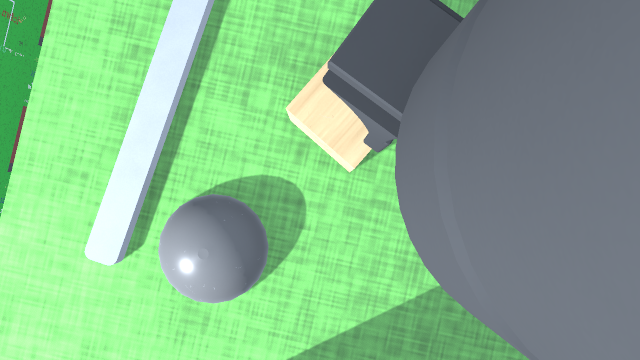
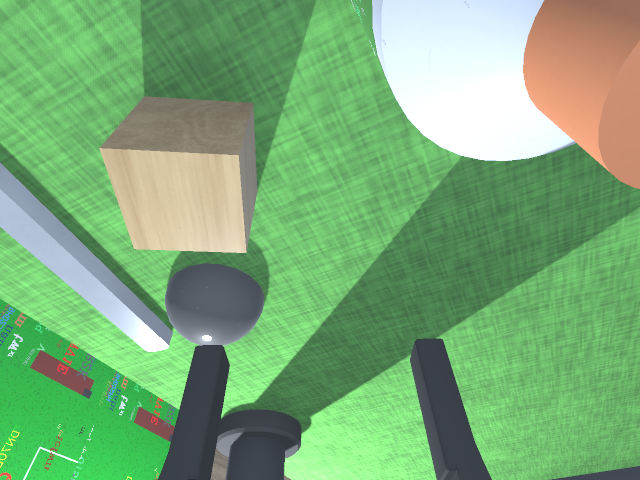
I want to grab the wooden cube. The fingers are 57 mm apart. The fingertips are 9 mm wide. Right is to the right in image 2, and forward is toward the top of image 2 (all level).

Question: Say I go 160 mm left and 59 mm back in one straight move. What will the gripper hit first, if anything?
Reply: Nothing
